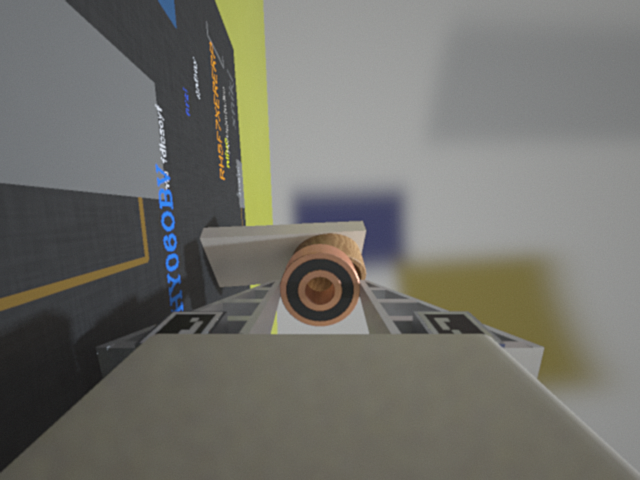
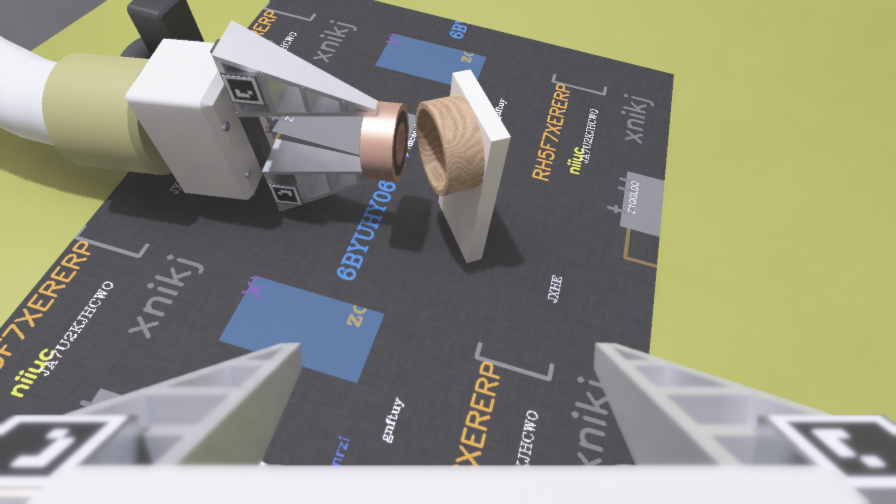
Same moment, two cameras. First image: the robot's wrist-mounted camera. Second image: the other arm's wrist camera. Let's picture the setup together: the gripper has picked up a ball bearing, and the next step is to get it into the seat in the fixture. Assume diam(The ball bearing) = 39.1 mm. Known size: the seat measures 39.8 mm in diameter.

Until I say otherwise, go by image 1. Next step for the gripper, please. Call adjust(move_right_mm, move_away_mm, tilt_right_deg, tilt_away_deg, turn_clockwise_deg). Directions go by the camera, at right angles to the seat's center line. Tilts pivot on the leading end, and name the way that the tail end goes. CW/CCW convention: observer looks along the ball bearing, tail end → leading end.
adjust(5.6, 16.1, 2, 31, 0)
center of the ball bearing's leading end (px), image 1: [319, 278]
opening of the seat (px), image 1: [329, 280]
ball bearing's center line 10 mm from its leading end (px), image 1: [319, 286]
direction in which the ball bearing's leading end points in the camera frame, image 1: [0.00, -0.23, 0.97]
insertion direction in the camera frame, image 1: [-0.10, -0.68, 0.72]
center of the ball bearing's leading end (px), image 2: [400, 143]
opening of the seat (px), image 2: [430, 150]
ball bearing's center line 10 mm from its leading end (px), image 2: [381, 141]
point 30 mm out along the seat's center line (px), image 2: [371, 163]
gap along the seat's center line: 10.1 mm
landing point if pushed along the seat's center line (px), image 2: [419, 139]
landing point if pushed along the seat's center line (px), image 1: [318, 264]
